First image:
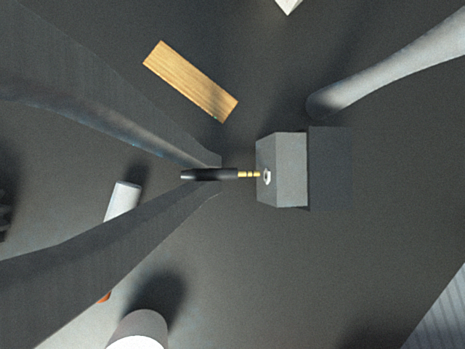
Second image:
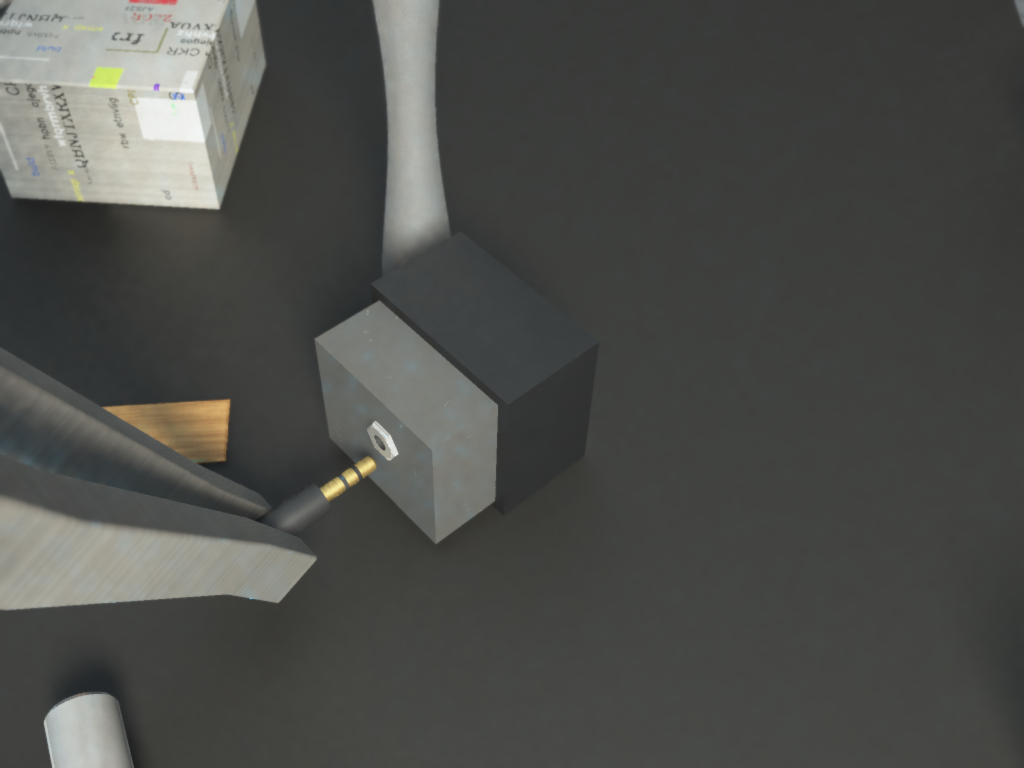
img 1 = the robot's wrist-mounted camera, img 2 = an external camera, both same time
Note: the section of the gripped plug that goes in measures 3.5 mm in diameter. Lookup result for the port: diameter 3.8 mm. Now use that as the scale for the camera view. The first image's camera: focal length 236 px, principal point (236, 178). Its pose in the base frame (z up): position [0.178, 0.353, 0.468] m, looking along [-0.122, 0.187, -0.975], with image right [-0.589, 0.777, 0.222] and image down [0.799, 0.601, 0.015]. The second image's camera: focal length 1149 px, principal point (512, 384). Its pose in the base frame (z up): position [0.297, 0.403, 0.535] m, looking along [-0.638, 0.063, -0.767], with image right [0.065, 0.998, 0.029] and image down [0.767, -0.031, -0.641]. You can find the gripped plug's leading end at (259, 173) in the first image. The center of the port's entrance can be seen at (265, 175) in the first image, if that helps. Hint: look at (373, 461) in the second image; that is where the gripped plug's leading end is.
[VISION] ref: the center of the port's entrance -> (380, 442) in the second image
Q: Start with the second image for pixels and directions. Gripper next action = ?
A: Move the gripped plug 3 mm up in the image and 7 mm towards the camera. Then slide it straight in.
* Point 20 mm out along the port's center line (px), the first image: (231, 176)
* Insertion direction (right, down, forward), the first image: [0.97, -0.03, 0.22]
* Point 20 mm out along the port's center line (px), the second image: (302, 494)
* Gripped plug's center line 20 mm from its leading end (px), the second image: (297, 513)
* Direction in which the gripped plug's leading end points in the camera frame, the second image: [0.74, -0.51, 0.44]
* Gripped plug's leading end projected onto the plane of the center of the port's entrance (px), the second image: (377, 458)
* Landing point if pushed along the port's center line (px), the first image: (261, 173)
